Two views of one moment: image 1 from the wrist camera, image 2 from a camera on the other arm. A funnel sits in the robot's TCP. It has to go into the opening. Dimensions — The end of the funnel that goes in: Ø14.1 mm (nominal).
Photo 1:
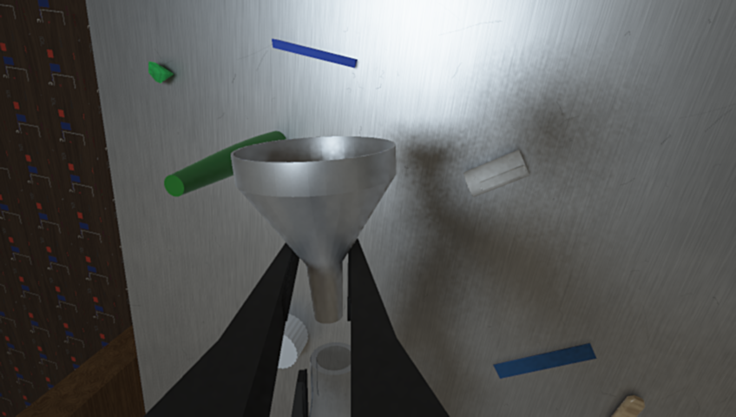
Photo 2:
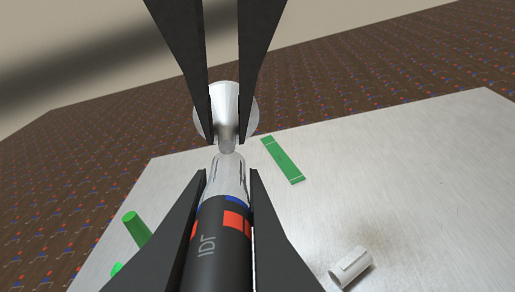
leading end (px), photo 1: (328, 315)
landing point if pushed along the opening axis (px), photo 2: (224, 163)
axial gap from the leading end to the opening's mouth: 21.0 mm
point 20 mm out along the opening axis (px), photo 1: (334, 316)

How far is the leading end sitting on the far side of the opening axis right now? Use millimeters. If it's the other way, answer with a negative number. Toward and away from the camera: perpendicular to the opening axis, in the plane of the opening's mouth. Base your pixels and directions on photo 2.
-0.9
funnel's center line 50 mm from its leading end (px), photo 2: (226, 119)
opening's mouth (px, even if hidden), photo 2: (228, 165)
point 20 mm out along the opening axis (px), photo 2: (230, 149)
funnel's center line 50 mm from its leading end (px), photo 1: (318, 194)
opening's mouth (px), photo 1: (335, 357)
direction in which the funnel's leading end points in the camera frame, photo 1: [0.04, 0.95, 0.30]

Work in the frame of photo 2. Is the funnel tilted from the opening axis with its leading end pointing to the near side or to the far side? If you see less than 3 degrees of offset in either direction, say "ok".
ok
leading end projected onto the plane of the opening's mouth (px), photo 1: (329, 359)
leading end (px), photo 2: (226, 147)
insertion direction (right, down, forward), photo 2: [0.04, 0.46, -0.89]
